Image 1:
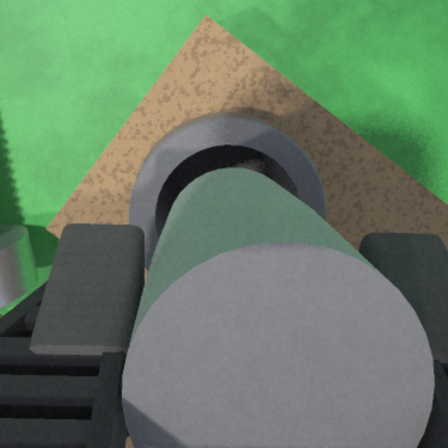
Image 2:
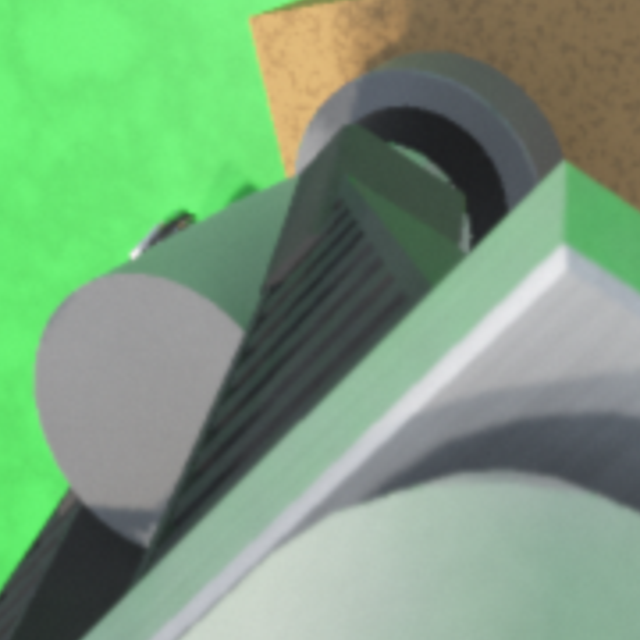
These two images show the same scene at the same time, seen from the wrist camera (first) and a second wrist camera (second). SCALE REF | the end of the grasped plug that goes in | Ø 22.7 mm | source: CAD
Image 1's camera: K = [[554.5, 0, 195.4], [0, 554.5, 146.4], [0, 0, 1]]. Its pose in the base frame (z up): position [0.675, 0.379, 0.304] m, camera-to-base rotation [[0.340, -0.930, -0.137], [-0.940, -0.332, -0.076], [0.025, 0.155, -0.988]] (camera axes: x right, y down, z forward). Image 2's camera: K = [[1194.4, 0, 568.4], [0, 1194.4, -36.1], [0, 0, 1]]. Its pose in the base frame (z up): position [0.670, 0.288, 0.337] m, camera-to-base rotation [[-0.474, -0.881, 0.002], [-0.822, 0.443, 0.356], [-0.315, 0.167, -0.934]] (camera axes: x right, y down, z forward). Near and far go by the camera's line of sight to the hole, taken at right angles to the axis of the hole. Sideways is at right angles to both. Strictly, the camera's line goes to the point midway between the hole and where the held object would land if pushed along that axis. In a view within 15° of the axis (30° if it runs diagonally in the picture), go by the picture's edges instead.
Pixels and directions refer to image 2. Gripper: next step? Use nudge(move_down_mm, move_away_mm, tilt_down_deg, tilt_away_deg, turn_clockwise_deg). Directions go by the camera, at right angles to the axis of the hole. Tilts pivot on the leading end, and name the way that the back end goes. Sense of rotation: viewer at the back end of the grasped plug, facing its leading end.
nudge(-0.3, 0.0, 0, 0, 0)
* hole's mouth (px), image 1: [228, 217]
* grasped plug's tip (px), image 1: [232, 232]
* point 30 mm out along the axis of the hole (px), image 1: [251, 295]
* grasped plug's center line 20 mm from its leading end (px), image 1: [248, 286]
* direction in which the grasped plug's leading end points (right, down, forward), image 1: [-0.02, -0.15, 0.99]
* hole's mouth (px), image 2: [413, 203]
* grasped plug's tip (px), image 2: [388, 228]
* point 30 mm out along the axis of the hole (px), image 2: [272, 319]
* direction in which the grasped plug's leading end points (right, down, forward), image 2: [0.32, -0.17, 0.93]
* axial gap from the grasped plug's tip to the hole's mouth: 6.9 mm
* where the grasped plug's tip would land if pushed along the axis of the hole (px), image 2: [415, 205]
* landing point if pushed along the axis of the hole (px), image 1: [228, 219]
